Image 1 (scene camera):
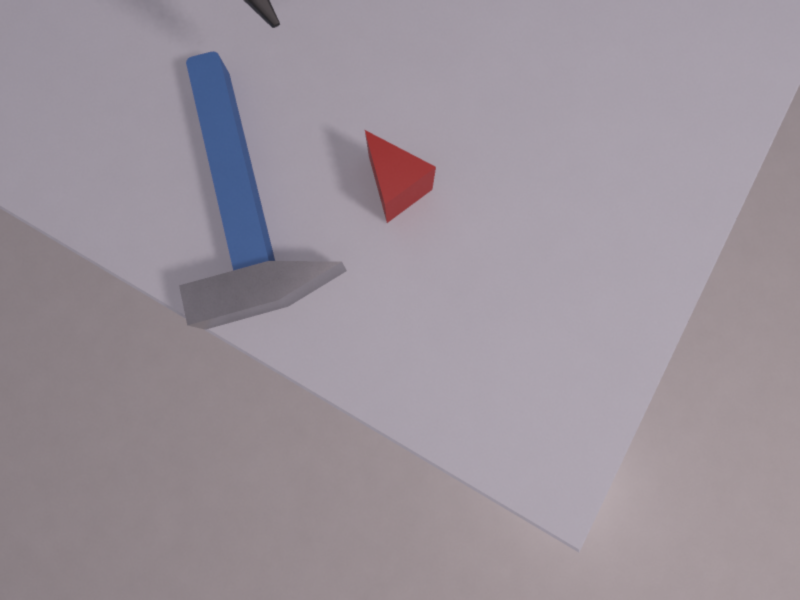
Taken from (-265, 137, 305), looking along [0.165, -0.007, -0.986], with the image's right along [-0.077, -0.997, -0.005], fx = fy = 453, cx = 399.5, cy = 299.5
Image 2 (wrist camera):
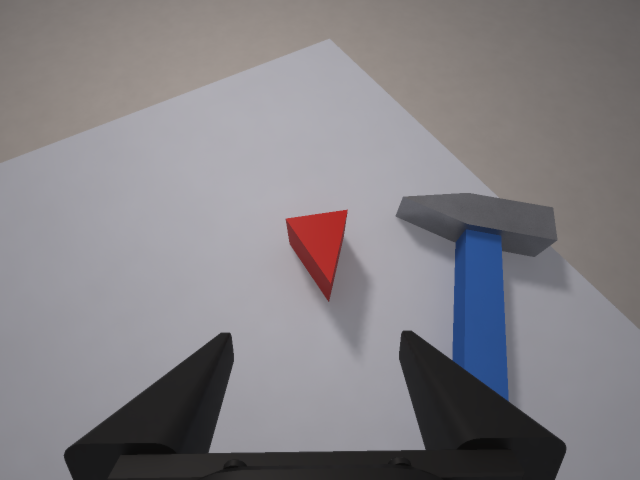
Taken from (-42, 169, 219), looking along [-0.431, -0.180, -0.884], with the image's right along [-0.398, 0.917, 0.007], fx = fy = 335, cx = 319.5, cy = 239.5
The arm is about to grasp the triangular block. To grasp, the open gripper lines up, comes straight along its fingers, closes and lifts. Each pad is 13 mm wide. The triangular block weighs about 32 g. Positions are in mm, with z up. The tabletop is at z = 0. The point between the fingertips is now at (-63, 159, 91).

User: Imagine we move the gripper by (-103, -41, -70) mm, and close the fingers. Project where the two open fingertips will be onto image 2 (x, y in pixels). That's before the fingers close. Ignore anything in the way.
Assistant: (278, 203) and (365, 202)

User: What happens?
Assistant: It's held firmly, and lifts cleanly.

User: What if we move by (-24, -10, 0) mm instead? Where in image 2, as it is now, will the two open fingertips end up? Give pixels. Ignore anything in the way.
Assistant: (242, 279) and (394, 278)

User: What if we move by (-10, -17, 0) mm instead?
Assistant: (208, 303) and (365, 302)
